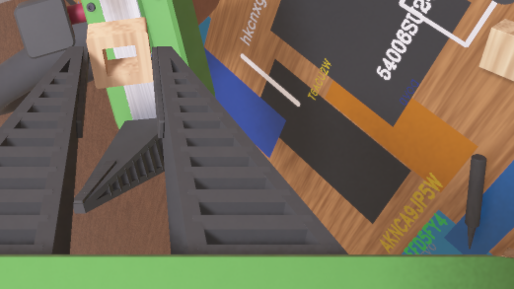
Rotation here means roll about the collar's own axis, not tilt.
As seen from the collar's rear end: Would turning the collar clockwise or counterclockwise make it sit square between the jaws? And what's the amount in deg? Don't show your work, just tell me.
clockwise, 8°
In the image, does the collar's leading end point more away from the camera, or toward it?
away
